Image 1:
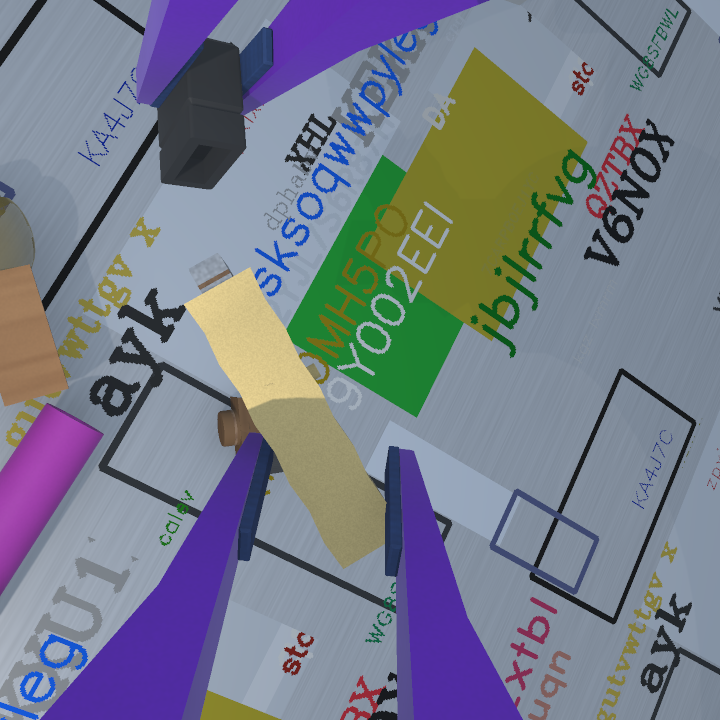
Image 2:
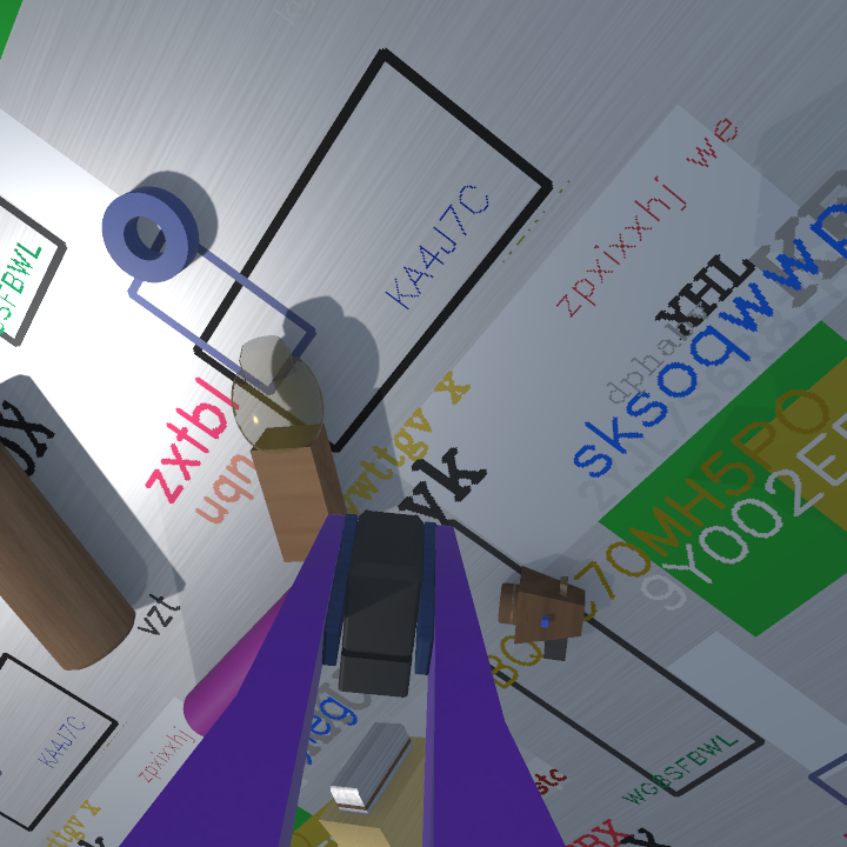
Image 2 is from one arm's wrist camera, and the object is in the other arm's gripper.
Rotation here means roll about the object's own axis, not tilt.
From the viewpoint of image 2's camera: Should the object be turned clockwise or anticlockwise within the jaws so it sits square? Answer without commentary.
Clockwise
